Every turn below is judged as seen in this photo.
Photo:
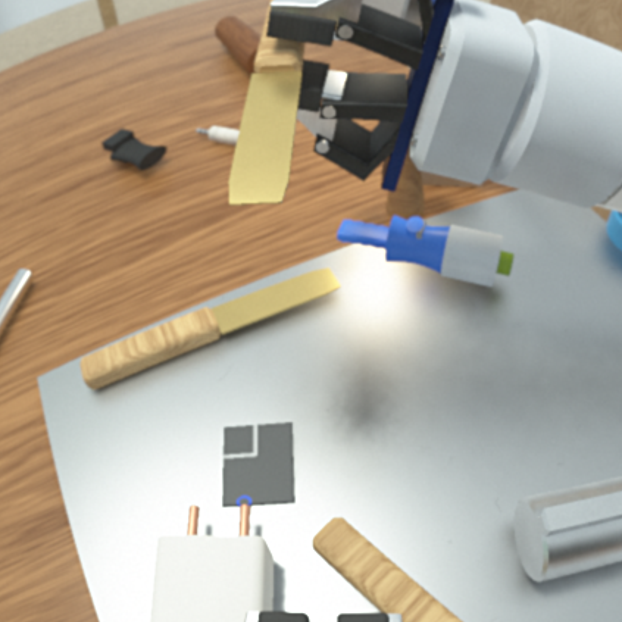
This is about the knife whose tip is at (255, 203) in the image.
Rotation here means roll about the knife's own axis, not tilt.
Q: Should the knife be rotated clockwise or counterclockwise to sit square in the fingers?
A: Clockwise
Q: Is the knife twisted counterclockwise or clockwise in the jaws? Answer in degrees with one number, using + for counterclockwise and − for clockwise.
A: 12
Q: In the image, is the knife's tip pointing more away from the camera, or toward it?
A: Toward
